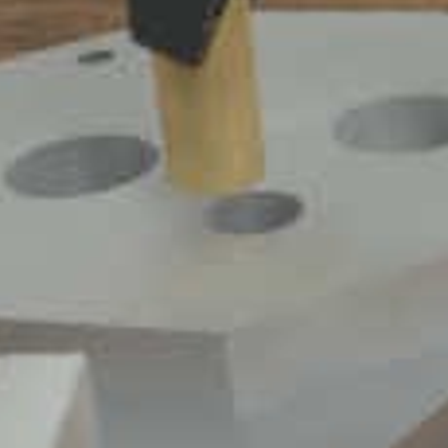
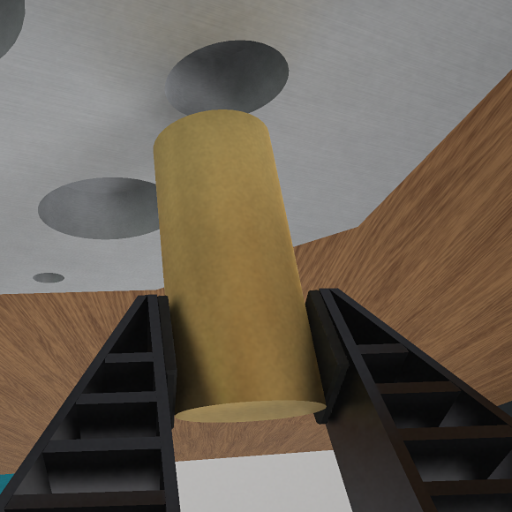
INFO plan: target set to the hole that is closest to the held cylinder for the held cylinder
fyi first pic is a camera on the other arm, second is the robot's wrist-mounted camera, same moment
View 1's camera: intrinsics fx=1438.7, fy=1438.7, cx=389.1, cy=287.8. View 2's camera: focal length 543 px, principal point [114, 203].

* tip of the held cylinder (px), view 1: [217, 174]
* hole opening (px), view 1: [253, 212]
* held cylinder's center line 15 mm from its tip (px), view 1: [210, 116]
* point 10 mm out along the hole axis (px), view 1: [248, 174]
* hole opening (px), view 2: [225, 83]
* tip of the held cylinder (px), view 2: [210, 145]
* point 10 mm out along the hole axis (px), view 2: [232, 125]
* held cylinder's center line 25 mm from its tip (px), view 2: [226, 258]
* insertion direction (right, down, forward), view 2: [-0.03, -0.89, 0.45]
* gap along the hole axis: 9 mm
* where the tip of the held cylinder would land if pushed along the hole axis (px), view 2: [206, 112]
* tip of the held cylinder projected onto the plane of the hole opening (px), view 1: [222, 206]
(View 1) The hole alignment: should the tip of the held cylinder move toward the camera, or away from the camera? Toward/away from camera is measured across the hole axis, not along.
toward
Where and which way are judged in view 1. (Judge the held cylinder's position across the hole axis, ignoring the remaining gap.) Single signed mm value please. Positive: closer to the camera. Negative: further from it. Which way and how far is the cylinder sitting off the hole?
-6
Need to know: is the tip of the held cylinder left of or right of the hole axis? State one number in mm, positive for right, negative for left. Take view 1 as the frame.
-7
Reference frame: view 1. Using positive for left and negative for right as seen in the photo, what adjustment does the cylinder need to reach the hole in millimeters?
-7 mm
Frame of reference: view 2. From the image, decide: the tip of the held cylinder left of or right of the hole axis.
left
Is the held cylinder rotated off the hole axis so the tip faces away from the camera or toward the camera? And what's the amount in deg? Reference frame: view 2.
2° away
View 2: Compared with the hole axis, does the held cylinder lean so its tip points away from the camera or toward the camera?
away
